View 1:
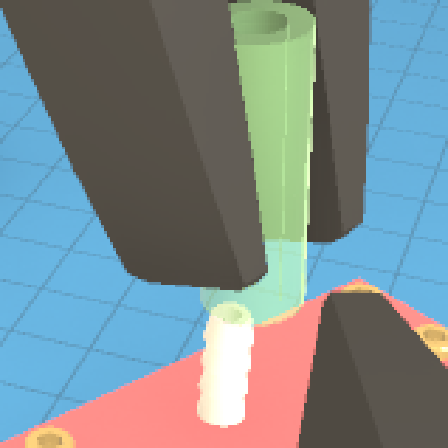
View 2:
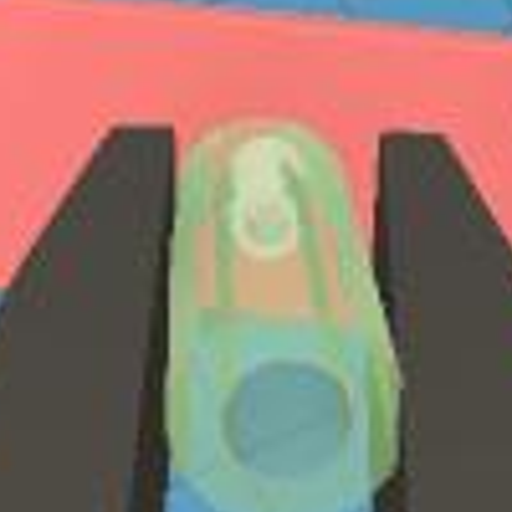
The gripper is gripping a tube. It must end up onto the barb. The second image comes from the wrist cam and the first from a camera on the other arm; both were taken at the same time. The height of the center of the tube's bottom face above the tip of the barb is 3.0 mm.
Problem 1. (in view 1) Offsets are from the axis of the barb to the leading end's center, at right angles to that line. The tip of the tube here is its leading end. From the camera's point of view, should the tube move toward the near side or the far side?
Toward the far side.
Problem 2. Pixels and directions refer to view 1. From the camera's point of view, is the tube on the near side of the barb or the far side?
The near side.
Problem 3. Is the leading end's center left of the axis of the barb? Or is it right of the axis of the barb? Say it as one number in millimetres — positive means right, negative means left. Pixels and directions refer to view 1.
2.2
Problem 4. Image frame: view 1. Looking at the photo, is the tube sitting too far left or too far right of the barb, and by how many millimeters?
Too far right, 2.2 mm
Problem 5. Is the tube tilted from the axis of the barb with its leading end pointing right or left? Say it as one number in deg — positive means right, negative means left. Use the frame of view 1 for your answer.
4
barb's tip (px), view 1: (230, 313)
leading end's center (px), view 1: (252, 299)
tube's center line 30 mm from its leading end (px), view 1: (256, 49)
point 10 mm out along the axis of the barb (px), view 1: (238, 238)
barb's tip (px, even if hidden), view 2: (267, 226)
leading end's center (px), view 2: (260, 201)
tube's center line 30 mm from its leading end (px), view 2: (284, 395)
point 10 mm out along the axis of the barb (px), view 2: (266, 270)
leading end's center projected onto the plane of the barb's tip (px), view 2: (261, 189)
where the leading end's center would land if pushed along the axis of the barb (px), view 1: (250, 321)
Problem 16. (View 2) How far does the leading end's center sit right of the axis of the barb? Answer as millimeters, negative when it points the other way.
-0.5
